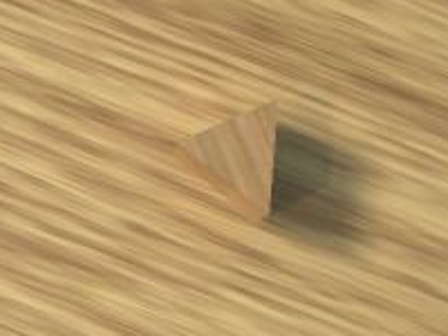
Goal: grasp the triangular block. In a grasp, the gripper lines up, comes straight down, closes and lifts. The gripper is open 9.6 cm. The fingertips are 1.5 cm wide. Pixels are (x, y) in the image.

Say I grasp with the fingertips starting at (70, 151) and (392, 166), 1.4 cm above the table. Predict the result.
It's held firmly, and lifts cleanly.
